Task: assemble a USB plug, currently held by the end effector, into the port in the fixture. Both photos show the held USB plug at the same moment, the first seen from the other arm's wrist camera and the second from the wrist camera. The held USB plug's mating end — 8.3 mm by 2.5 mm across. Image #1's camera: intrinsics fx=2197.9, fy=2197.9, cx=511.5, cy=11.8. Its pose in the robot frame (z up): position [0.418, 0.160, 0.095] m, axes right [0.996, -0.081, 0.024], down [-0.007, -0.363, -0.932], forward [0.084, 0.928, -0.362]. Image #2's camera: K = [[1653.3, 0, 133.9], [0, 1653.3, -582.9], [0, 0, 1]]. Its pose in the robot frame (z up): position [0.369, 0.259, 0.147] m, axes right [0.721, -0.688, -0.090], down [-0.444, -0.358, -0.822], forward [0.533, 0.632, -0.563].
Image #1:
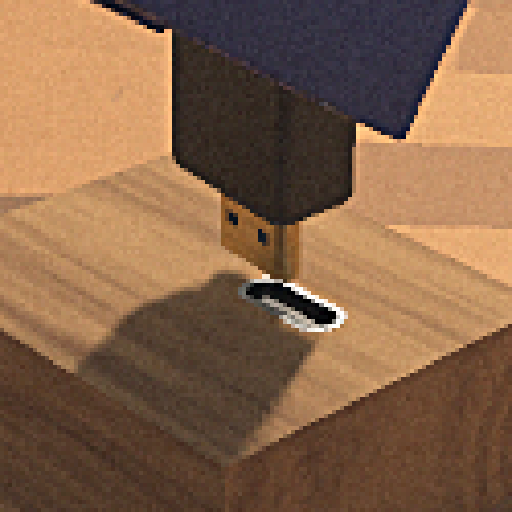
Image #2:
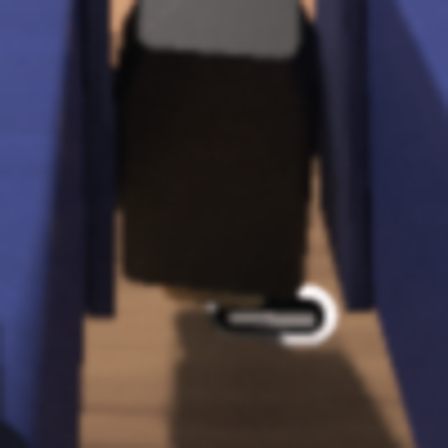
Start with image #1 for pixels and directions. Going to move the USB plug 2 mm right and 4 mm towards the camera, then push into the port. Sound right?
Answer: No. Tilt the USB plug's top 4° away from the camera, pivoting on its tip. Then make that move, and guide it straight in.
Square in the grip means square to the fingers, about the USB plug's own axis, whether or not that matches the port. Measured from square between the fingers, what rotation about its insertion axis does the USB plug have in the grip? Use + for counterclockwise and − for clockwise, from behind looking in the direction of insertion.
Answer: -7°
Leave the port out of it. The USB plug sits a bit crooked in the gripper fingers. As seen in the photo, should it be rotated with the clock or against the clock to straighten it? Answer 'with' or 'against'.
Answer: against
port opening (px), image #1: [291, 304]
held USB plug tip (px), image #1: [259, 259]
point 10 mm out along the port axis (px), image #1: [289, 185]
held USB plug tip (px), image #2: [213, 290]
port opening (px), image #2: [270, 314]
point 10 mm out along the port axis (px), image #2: [265, 246]
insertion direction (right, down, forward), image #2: [0.09, 0.82, 0.56]
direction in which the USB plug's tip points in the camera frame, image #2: [0.02, 0.81, 0.58]
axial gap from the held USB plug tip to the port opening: 2 mm
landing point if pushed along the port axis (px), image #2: [214, 302]
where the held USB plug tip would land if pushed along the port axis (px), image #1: [260, 280]
